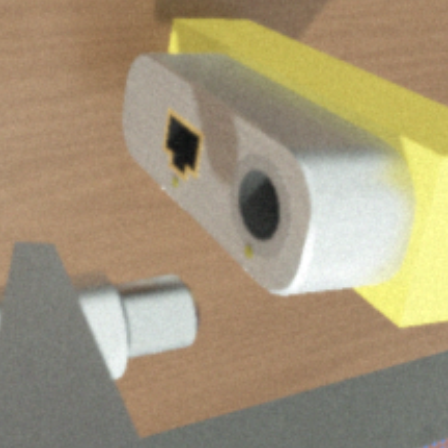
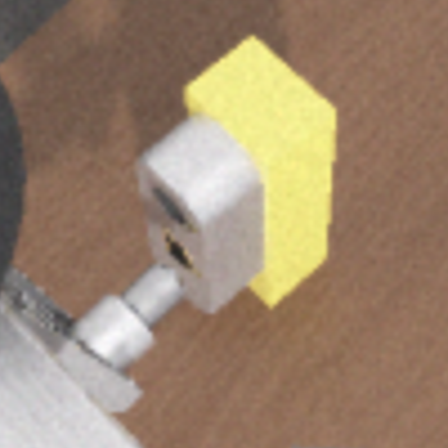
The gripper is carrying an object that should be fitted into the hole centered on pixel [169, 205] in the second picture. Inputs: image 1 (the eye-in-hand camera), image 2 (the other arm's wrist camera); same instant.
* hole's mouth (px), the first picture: (258, 205)
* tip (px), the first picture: (188, 308)
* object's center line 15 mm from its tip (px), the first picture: (100, 324)
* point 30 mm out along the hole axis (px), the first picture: (86, 217)
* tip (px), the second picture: (173, 276)
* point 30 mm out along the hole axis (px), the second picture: (69, 286)
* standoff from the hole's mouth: 12.0 mm
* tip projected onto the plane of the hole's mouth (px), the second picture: (213, 243)
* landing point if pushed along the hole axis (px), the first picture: (252, 300)
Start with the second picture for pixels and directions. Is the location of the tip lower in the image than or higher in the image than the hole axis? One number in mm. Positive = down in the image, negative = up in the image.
13.3
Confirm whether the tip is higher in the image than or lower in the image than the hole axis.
lower
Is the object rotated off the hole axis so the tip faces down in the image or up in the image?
up
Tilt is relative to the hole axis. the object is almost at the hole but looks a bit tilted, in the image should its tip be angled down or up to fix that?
its tip should be angled down.
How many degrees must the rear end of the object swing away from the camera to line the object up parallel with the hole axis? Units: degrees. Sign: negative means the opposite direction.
1
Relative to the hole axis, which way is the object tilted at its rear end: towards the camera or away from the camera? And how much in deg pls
towards, 1°
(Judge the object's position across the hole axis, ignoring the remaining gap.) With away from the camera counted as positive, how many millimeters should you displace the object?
8.5 mm
